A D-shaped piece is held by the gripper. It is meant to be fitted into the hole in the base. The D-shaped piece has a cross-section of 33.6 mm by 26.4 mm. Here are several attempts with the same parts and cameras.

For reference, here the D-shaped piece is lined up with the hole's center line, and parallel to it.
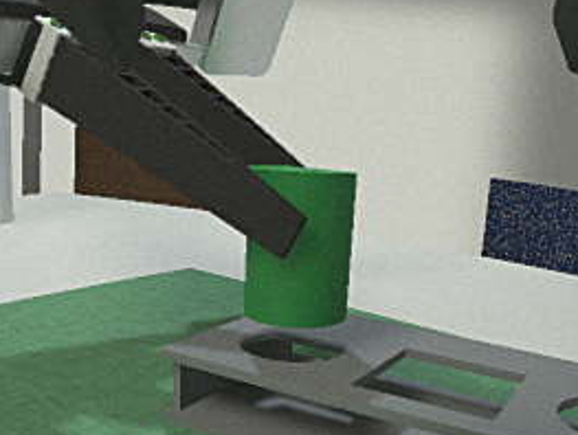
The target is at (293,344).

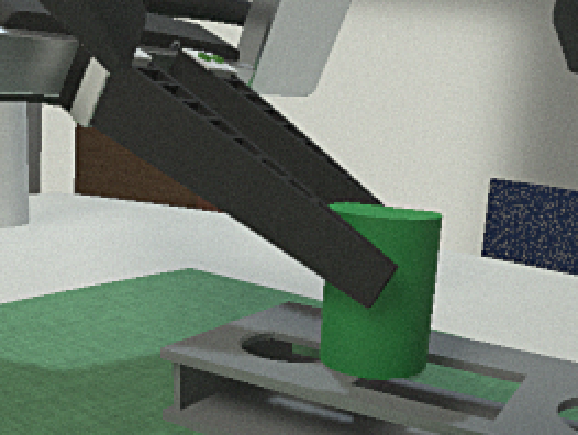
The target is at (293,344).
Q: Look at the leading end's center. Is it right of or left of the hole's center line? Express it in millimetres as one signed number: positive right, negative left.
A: 25.9
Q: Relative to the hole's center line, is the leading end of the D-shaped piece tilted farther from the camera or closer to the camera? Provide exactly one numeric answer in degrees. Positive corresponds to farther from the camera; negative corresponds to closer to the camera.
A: 1.1
